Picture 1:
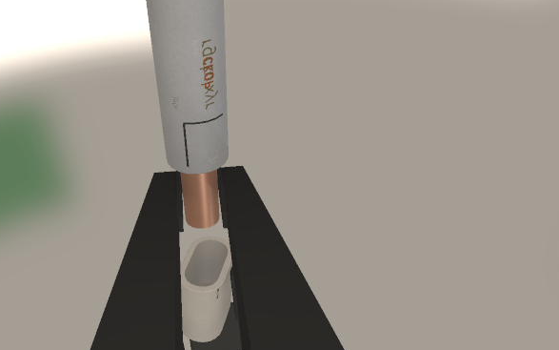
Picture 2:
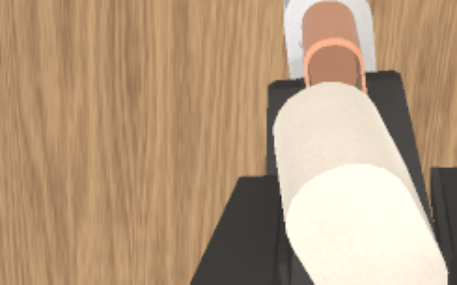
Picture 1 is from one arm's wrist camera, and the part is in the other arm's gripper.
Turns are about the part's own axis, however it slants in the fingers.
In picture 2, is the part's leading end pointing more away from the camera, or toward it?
Away

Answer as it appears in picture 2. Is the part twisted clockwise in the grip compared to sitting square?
No
